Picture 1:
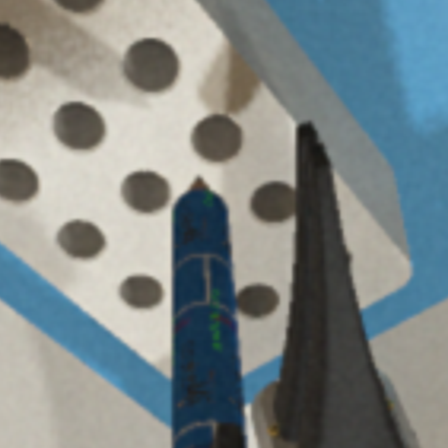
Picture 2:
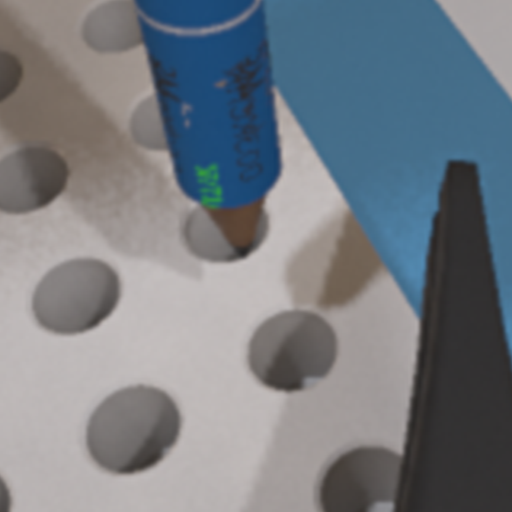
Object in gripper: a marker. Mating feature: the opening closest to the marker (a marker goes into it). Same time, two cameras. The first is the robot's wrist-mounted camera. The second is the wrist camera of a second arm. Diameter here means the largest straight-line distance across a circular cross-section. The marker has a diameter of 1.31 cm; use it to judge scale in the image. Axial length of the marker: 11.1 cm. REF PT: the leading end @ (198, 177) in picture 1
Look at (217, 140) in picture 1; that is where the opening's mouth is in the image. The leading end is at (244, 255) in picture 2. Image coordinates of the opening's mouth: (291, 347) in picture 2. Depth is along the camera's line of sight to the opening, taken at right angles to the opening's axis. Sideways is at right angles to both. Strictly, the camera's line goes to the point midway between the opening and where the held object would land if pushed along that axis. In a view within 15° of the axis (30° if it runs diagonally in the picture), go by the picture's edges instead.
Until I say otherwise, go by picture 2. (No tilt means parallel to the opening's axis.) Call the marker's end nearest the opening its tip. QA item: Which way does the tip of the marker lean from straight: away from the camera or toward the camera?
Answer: The tip leans 5° toward the camera.

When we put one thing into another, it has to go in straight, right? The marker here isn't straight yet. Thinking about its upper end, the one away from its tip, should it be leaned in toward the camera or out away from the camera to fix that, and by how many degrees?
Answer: In toward the camera, 5 degrees.

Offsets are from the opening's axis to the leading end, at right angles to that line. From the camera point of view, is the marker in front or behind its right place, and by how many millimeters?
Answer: Behind, 5 mm

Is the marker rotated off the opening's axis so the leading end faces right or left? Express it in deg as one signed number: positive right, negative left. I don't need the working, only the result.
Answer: -5
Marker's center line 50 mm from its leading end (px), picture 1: (203, 297)
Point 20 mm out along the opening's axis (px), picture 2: (270, 279)
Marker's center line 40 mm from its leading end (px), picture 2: (203, 23)
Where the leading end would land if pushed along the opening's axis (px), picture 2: (267, 325)
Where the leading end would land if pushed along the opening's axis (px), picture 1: (199, 130)
